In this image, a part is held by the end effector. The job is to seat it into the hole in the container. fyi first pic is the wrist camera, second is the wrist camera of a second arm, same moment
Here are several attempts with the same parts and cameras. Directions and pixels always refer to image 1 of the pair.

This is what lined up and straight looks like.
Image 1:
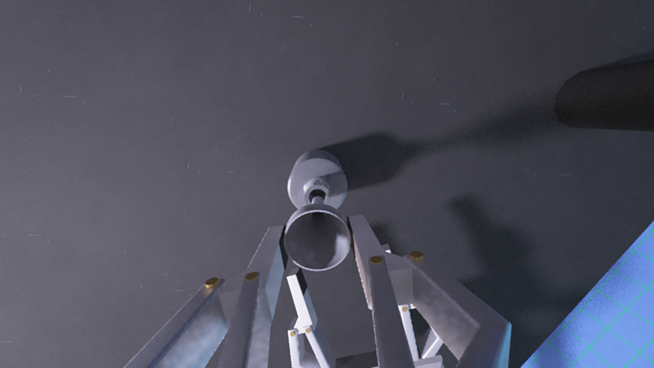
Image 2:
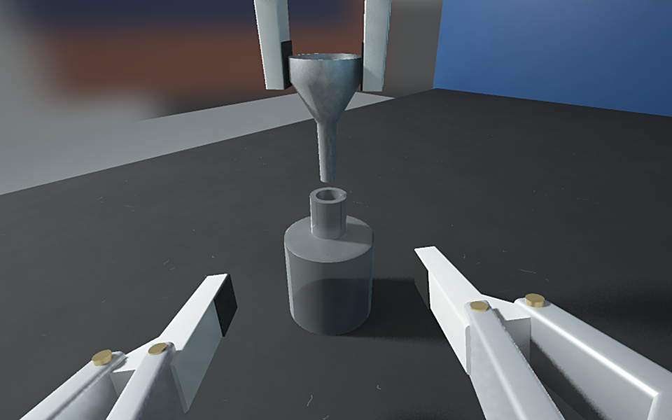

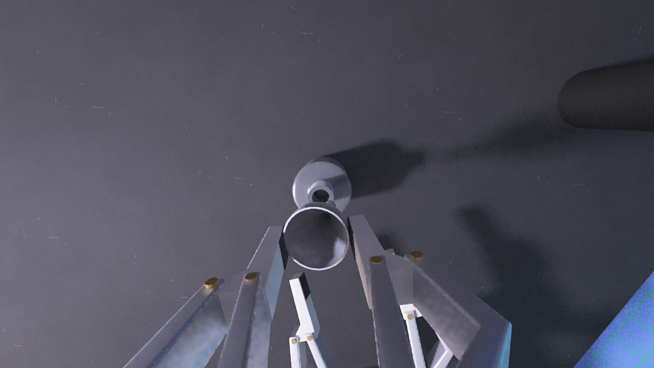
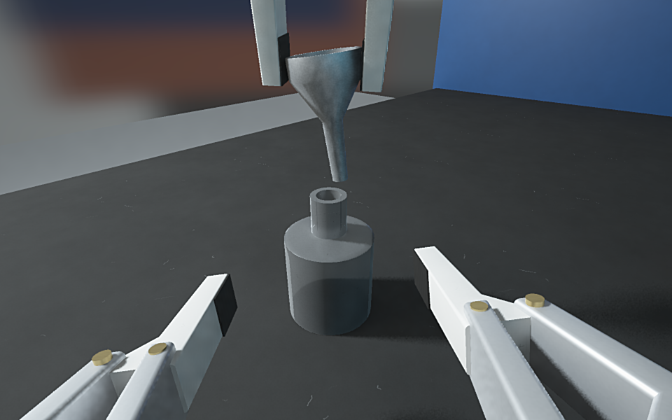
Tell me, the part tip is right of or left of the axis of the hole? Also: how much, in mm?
right, 8 mm

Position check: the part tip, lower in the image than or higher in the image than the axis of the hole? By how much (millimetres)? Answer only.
lower, 3 mm

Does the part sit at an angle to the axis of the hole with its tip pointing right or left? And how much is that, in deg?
right, 7°

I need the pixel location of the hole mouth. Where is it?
(320, 197)

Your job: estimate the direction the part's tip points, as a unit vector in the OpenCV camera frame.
[0.14, -0.20, 0.97]

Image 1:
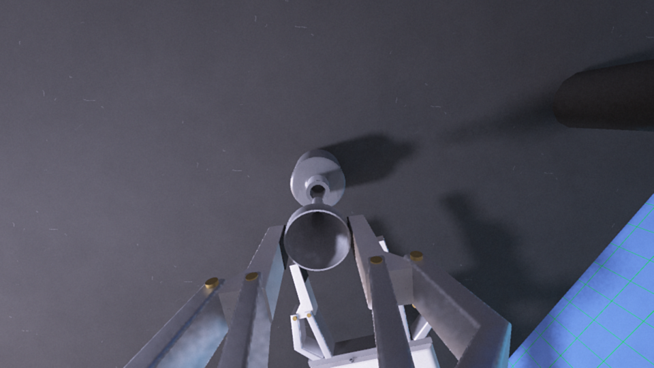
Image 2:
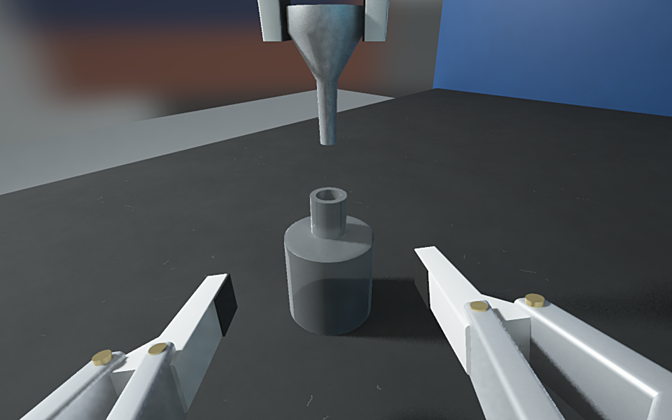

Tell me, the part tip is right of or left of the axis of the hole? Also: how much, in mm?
0 mm

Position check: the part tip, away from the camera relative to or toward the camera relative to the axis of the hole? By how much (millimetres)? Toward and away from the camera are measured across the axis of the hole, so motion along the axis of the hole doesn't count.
toward, 2 mm

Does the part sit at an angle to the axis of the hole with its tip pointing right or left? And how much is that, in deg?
0°

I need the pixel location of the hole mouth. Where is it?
(317, 192)

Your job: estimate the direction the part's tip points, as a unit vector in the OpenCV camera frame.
[-0.03, -0.26, 0.96]

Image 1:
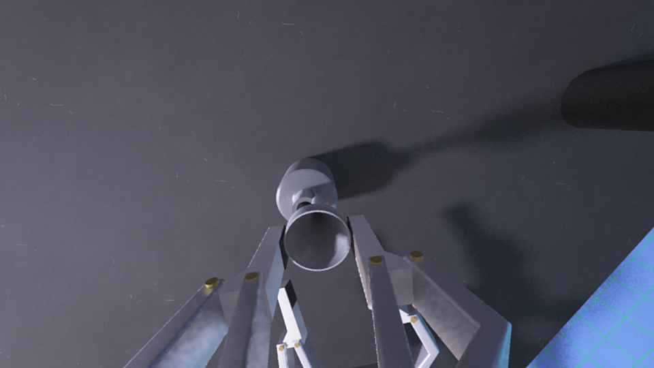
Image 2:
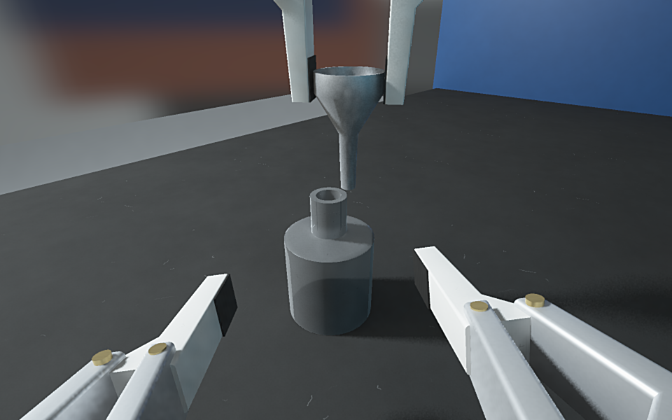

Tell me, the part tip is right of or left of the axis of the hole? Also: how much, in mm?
right, 9 mm

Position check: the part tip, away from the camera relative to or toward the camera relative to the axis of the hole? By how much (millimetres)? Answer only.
toward, 9 mm

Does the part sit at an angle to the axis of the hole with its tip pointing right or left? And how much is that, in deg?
0°

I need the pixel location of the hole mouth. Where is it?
(305, 210)

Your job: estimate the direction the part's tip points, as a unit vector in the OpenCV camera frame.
[-0.04, -0.27, 0.96]
